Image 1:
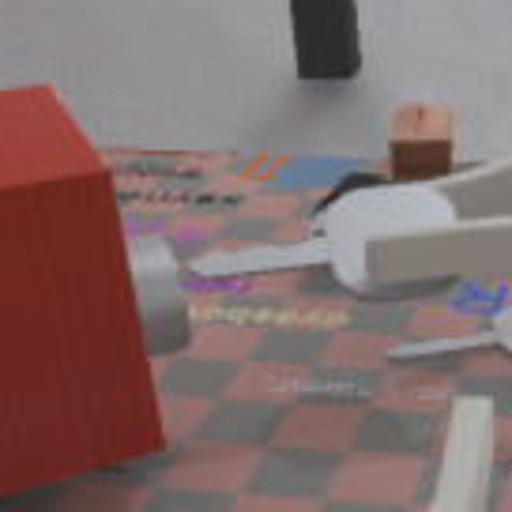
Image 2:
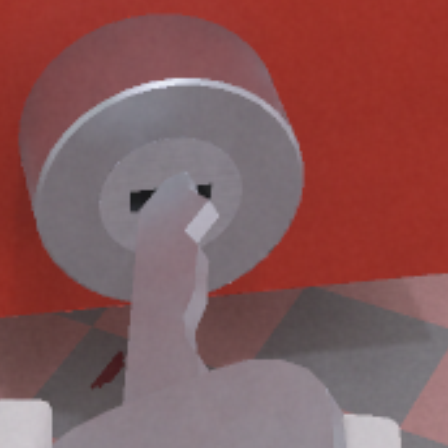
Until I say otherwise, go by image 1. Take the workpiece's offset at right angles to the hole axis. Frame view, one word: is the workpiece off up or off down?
up
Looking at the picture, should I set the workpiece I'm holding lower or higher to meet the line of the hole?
lower
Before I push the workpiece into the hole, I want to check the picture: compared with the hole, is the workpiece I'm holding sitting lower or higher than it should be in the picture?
higher
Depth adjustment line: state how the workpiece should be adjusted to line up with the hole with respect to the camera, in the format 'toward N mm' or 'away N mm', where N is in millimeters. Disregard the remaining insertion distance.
away 1.9 mm
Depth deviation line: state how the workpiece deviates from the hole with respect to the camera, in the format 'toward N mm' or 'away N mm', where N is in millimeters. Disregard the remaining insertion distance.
toward 1.9 mm
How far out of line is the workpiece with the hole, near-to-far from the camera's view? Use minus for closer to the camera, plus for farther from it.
-1.9 mm
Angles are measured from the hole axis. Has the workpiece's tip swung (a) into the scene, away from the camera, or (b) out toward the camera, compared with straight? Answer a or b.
a
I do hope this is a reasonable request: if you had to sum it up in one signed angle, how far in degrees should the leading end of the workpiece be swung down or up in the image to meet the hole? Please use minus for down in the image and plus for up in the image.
-5°
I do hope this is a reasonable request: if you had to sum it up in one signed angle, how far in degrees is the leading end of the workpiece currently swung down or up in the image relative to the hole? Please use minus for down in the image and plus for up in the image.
+5°
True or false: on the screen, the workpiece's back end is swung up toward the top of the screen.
False
